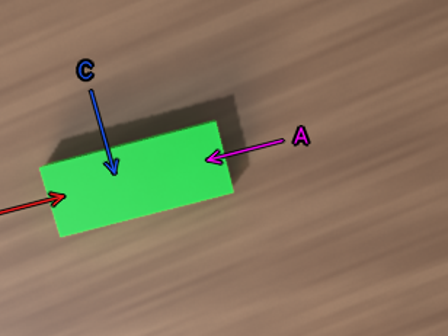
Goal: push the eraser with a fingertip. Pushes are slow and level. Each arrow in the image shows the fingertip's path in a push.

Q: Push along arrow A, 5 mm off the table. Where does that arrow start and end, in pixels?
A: From (282, 140) to (208, 160)

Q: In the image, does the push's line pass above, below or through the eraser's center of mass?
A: Through it

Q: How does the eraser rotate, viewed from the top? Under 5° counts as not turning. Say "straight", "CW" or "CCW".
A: straight
